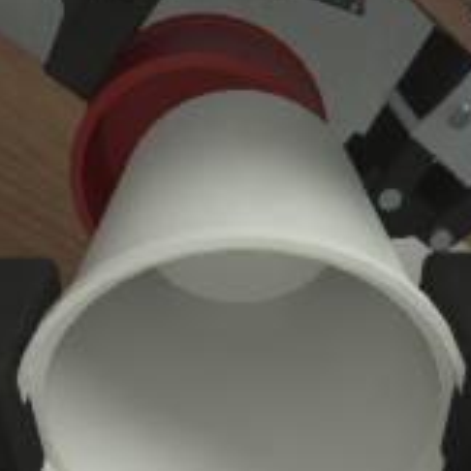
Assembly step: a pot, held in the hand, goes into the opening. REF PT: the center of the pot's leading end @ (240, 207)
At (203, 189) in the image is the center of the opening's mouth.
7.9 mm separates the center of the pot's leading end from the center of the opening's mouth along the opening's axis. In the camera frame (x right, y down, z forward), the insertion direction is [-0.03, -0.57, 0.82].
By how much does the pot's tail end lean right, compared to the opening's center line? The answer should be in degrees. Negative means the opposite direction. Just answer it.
0
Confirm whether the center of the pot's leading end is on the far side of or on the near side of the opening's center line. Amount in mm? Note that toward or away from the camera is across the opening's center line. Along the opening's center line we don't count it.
near side, 0.5 mm
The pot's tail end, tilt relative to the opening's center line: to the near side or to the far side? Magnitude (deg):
0°
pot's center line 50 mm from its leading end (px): (243, 401)
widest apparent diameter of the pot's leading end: 235 px
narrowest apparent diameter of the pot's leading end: 213 px
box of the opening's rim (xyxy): [81, 67, 321, 289]
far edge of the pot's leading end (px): (235, 304)
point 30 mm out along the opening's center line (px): (195, 274)
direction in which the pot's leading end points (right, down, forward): [-0.03, -0.57, 0.82]
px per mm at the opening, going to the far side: 5.0
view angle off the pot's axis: 26°
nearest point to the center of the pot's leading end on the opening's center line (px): (201, 208)
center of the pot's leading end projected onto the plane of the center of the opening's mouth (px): (240, 188)
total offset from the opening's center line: 6.9 mm
